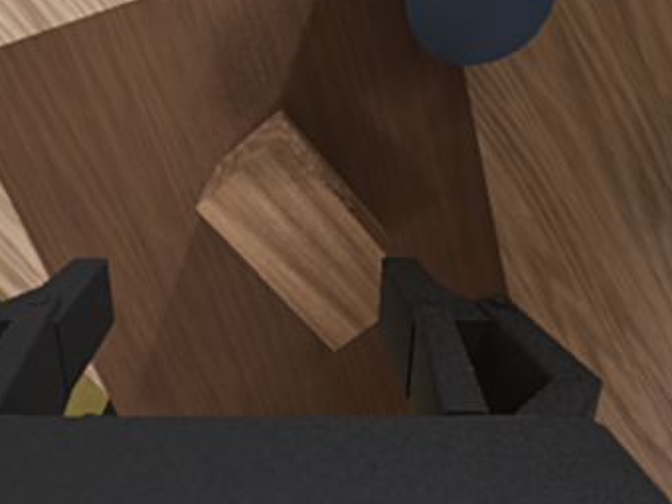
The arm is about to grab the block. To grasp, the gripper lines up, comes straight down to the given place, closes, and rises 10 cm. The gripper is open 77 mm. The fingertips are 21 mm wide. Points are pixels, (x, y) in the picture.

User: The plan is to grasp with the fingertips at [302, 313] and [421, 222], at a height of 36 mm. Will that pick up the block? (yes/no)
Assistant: yes
